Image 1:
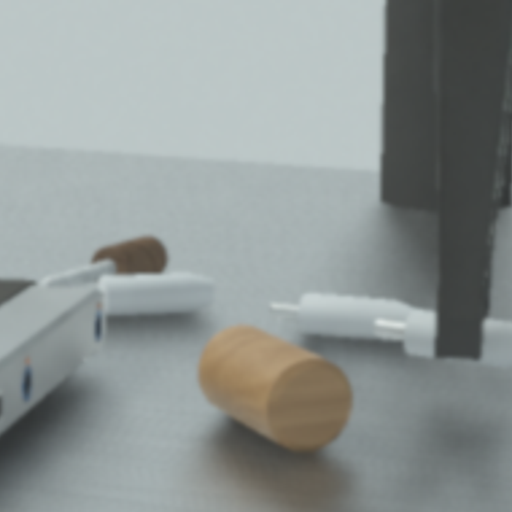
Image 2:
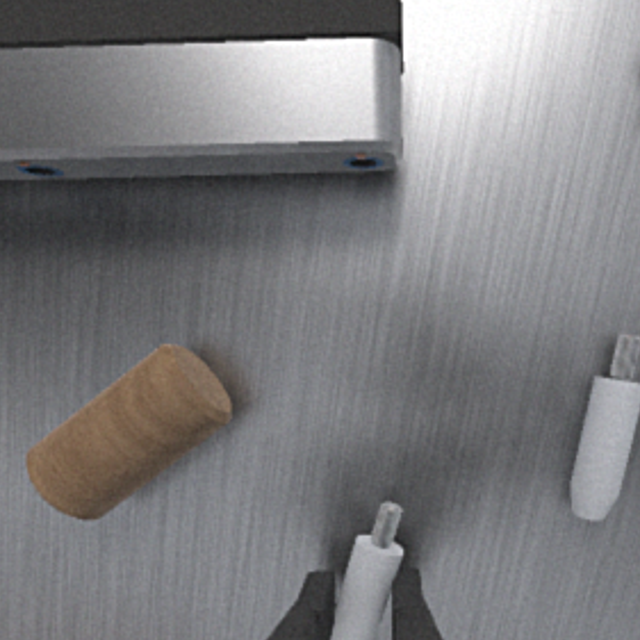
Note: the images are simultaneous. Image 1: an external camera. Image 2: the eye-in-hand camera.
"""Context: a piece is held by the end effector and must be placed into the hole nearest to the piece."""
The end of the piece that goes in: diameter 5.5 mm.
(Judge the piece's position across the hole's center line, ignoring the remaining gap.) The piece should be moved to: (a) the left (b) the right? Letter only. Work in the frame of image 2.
a
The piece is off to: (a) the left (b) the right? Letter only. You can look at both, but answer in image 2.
b
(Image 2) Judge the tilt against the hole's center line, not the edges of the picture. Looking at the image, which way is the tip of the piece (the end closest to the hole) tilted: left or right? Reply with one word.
right
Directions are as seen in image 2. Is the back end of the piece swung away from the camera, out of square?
Yes
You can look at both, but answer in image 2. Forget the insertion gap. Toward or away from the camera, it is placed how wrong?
Too much toward the camera
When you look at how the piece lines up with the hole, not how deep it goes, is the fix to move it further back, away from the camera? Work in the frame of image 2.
Yes
